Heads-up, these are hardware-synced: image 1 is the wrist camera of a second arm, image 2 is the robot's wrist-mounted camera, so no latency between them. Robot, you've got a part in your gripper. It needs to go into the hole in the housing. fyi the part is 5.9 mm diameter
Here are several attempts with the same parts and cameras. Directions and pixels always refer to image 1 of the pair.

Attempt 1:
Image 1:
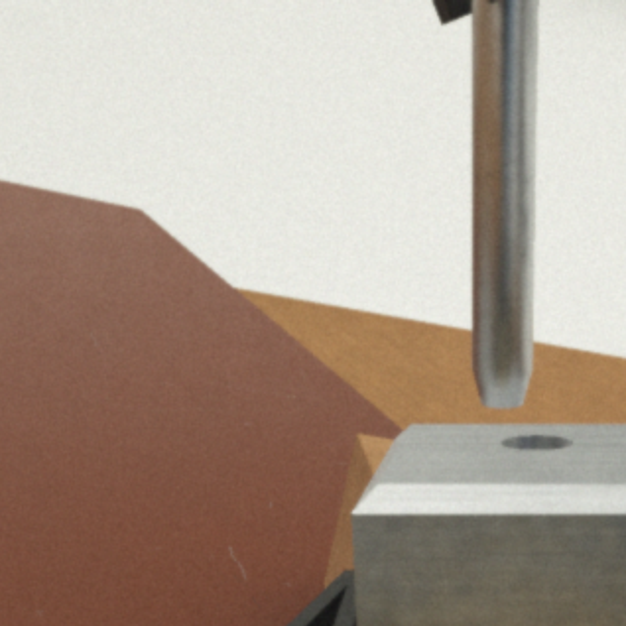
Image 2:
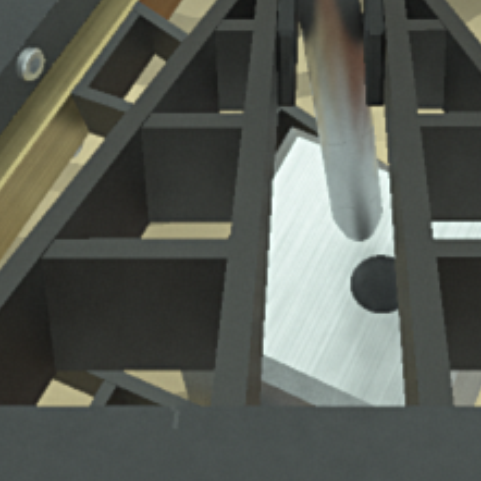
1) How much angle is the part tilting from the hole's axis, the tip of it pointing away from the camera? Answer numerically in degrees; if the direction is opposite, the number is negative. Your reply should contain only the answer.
+3
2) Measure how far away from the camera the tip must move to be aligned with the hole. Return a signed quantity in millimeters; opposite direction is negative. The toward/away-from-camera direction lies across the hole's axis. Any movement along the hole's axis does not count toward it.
+4

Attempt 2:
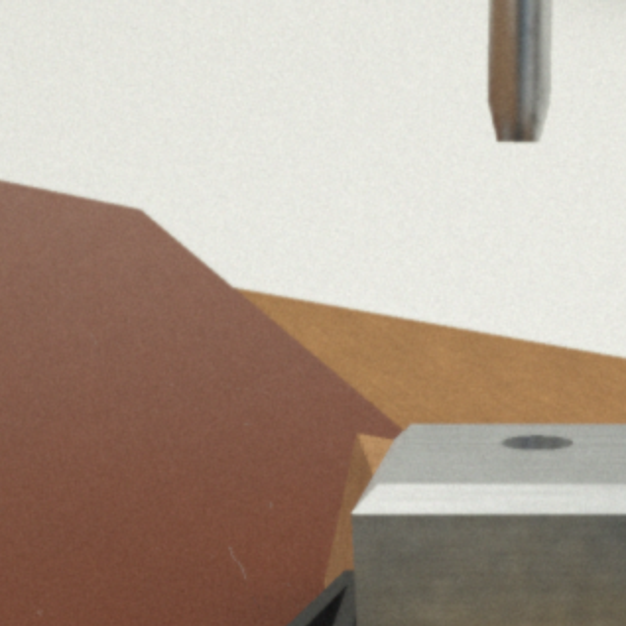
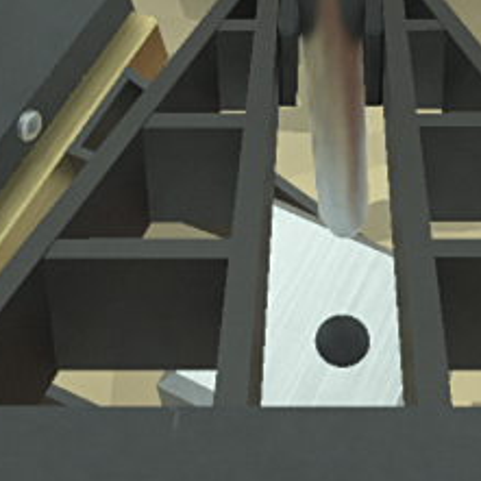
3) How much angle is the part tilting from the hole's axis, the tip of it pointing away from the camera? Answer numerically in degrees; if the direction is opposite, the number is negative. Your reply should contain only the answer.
+2
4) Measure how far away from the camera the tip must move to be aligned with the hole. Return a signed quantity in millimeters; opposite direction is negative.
+1

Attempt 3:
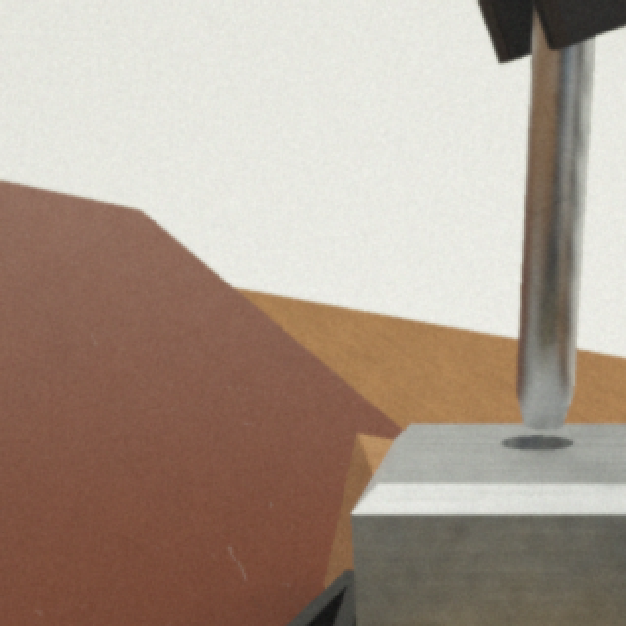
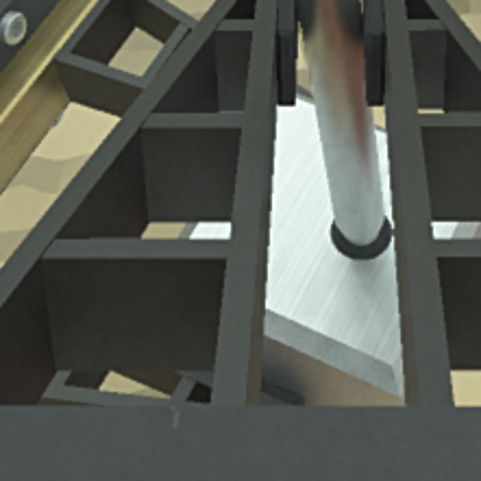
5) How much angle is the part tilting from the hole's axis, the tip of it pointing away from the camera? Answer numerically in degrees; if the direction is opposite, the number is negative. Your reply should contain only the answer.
+4
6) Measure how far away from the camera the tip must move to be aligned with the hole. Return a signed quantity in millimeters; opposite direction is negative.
0

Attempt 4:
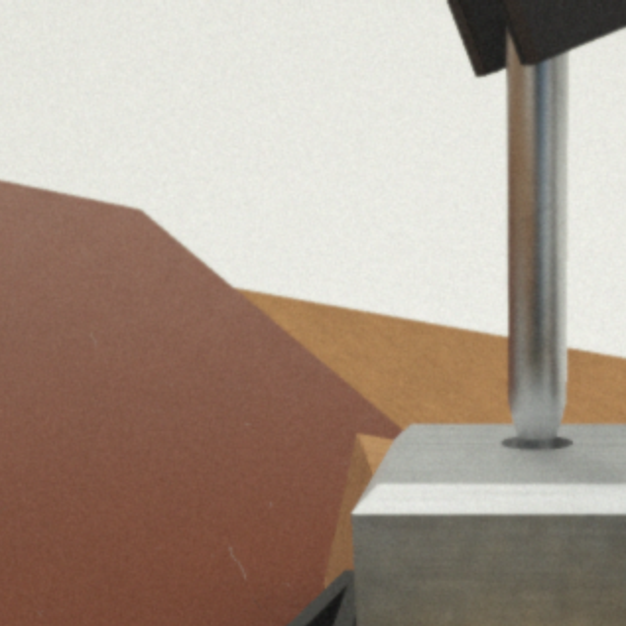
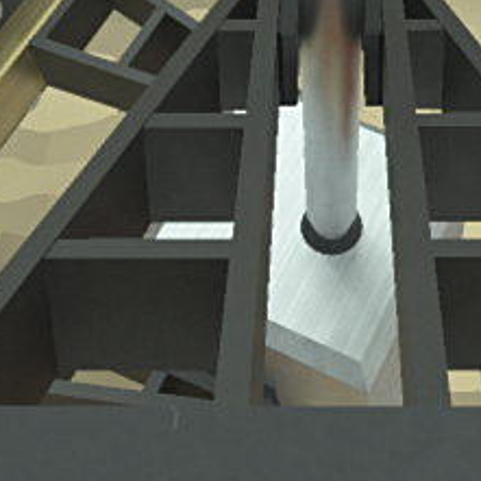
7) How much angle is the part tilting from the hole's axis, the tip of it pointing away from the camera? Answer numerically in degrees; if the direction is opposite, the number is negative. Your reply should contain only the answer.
0
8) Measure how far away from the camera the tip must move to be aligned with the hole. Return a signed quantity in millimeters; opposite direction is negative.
0
